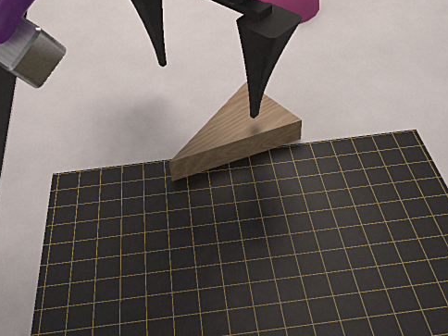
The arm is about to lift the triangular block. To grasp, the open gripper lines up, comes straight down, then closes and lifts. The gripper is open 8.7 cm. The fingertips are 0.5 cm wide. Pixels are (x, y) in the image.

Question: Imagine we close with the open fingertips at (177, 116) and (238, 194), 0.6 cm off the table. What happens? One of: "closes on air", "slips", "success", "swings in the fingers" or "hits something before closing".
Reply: success
